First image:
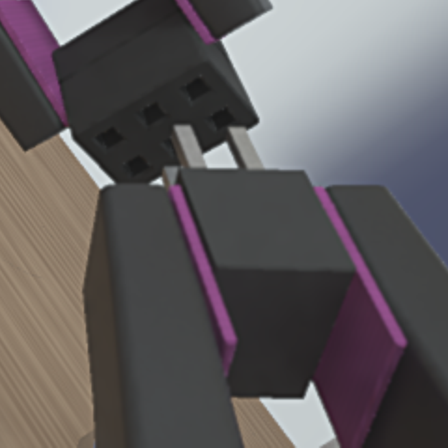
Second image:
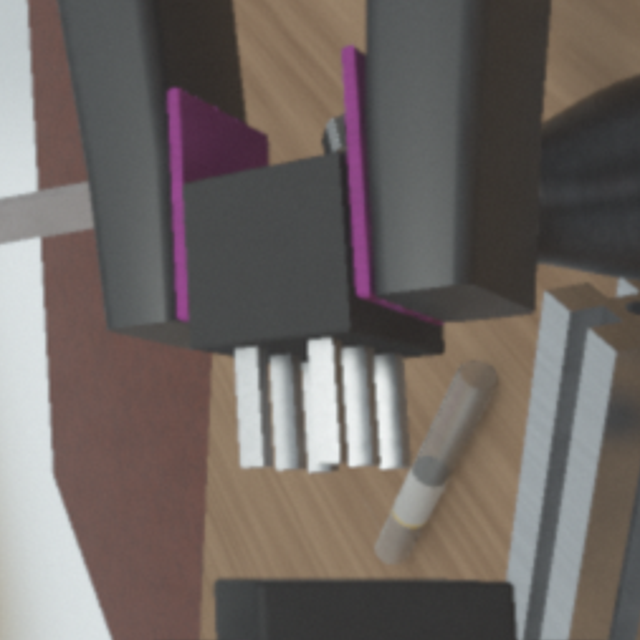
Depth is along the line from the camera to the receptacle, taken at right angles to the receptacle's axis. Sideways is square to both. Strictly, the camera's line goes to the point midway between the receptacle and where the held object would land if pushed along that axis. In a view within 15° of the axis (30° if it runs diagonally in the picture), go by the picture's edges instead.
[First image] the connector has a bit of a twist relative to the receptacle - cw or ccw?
ccw
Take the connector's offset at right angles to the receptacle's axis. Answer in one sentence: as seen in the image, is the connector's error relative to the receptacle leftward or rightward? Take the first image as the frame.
Its error is rightward.
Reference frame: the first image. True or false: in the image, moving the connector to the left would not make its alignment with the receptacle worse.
True
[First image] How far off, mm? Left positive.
-2.2 mm
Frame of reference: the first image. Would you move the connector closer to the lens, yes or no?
No
